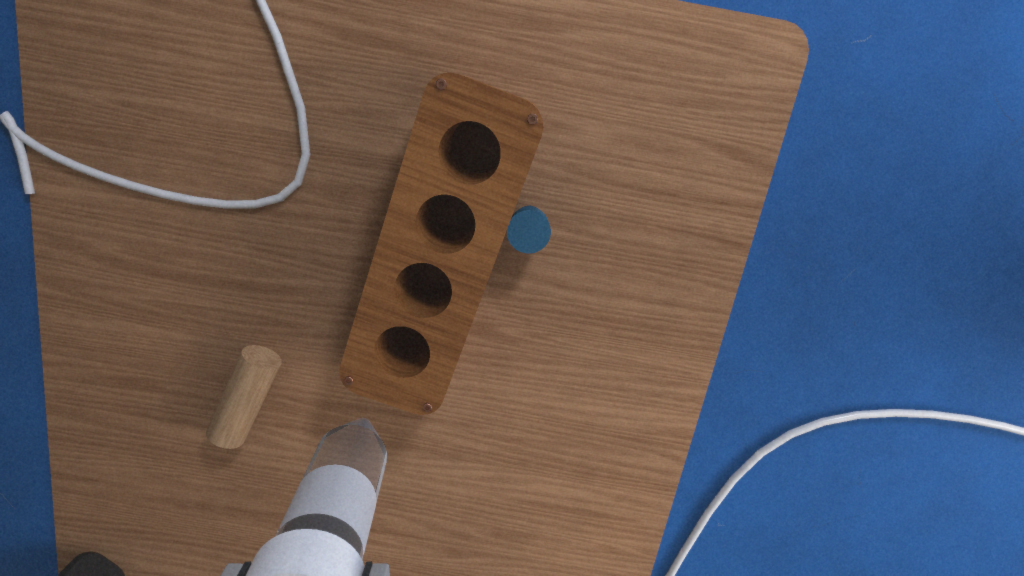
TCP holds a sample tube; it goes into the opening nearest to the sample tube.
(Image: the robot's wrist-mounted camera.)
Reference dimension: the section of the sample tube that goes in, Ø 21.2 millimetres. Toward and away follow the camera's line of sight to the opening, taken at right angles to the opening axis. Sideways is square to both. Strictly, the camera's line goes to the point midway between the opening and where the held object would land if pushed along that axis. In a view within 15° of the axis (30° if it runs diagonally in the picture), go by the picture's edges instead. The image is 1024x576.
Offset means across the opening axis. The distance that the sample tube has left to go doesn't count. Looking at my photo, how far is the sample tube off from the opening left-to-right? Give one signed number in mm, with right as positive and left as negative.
-0.7 mm
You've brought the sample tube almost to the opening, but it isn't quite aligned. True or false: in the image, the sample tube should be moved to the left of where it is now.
False
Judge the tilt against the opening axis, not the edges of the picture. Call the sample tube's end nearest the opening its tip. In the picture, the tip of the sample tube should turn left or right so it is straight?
right
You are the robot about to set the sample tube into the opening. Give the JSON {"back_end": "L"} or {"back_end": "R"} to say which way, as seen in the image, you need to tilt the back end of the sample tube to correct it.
{"back_end": "L"}
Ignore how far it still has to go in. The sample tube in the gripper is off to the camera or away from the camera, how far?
Away from the camera, 0.9 mm.
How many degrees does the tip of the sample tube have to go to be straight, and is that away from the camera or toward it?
4°, toward the camera
